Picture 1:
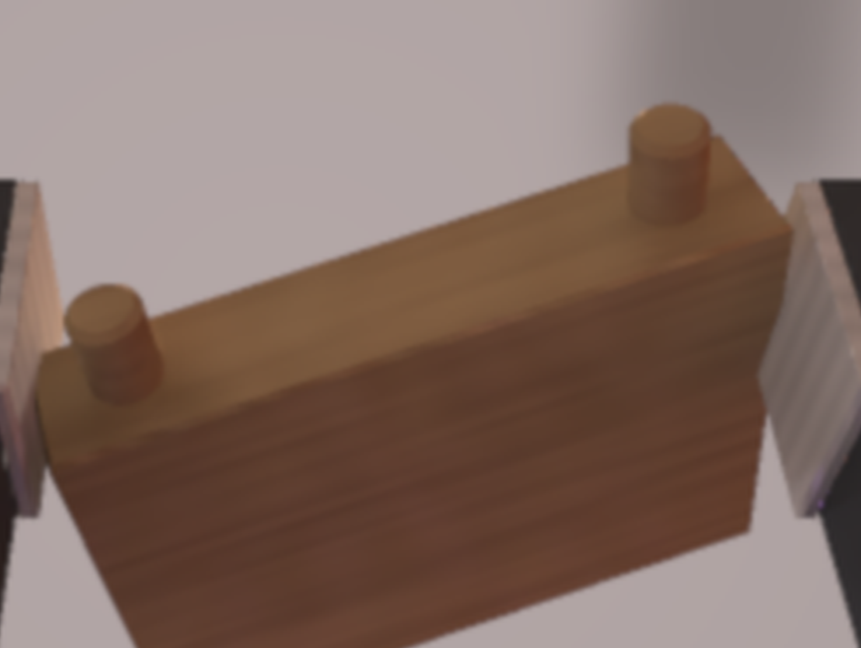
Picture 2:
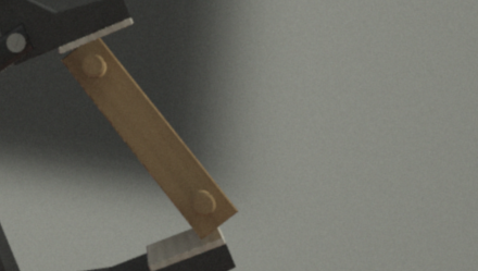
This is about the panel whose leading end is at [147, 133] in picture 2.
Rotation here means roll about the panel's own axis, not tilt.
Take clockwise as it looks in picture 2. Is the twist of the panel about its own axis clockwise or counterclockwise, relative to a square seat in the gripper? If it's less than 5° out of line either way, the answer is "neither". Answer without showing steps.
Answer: Counterclockwise

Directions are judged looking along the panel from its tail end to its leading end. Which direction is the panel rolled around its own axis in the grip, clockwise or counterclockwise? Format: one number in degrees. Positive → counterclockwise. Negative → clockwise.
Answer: -16
